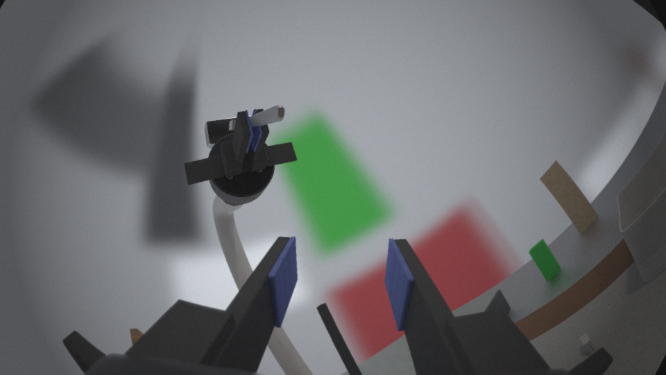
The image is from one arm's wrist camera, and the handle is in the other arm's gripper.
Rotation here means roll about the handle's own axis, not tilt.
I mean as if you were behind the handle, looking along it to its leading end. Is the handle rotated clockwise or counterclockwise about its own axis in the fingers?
Counterclockwise
